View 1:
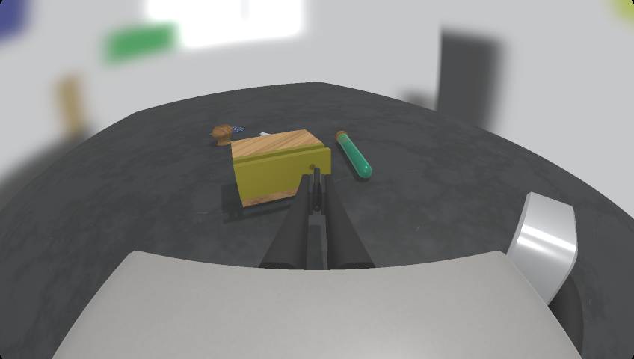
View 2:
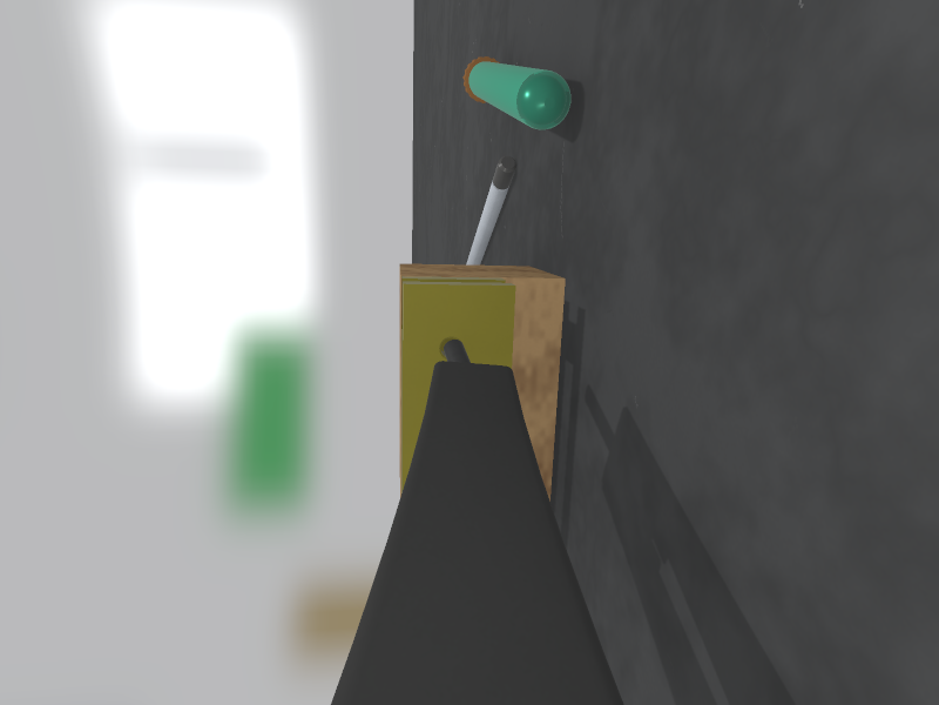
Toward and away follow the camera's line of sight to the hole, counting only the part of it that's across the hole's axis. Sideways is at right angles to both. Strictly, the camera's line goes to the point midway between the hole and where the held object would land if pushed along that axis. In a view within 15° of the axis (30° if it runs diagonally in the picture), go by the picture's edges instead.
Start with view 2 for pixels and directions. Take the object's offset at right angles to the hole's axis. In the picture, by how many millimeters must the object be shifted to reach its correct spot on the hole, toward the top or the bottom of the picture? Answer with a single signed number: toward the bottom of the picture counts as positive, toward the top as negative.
+1.7 mm

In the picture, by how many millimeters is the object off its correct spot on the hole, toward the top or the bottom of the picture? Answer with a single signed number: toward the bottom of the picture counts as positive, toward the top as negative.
-1.7 mm

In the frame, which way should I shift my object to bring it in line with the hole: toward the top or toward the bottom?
bottom

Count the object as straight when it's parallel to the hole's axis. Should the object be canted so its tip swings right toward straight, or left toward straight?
Right

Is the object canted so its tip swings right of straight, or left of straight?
Left

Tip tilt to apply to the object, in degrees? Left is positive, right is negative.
-7°

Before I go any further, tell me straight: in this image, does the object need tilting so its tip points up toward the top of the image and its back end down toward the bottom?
No

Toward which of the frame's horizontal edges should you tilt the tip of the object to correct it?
Toward the bottom edge
